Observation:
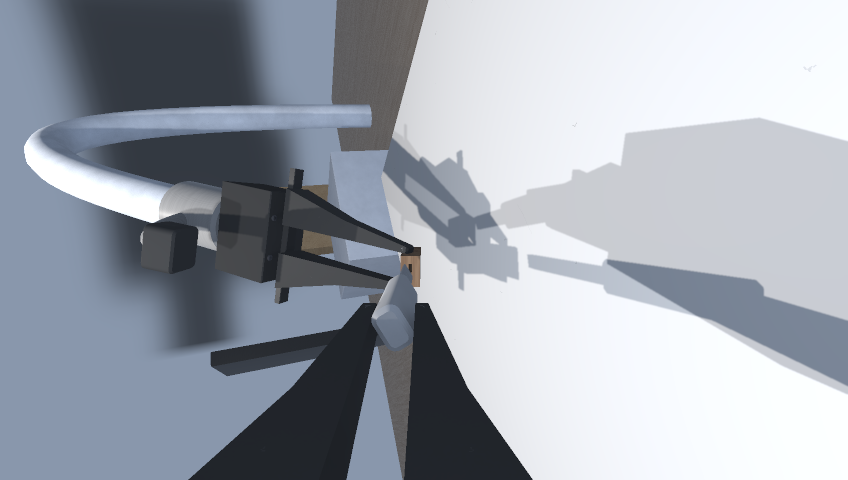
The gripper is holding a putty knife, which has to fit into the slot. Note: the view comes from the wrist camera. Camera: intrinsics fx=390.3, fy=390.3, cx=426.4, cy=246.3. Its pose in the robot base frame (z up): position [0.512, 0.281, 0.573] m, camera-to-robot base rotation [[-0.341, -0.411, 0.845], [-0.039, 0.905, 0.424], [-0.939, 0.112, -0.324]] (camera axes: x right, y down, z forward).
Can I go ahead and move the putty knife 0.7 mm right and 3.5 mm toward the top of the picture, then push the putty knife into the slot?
No. That move goes the wrong way. Twist the putty knife 31.6° clockwise, as seen from its rear end. Shift the putty knife 0.7 mm right and 3.5 mm toward the bottom of the picture. Then push it straight in.
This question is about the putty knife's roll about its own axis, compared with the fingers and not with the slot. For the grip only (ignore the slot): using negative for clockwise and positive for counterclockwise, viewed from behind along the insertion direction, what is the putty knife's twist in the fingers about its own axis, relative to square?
31.6°
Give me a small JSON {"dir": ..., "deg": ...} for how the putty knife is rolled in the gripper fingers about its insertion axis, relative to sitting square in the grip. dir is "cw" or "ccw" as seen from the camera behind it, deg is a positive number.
{"dir": "ccw", "deg": 31.6}
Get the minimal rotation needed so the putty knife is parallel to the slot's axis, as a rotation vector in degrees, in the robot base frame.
[0, 0, 0]
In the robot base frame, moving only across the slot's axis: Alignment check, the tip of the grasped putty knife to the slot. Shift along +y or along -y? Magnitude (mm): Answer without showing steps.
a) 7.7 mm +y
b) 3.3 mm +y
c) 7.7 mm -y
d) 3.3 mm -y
b
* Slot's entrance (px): (410, 271)
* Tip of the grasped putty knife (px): (408, 269)
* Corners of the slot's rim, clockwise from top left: (408, 263), (411, 263), (411, 279), (408, 279)
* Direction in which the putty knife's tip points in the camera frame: [-0.01, -0.10, 1.00]
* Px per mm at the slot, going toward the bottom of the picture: 1.3
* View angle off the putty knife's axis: 9.3°
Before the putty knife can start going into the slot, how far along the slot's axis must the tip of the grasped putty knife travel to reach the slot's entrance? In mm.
Hard to tell from nearly end-on: roughly 4 to 34 mm. A side view would settle it.
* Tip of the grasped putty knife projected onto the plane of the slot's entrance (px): (409, 266)
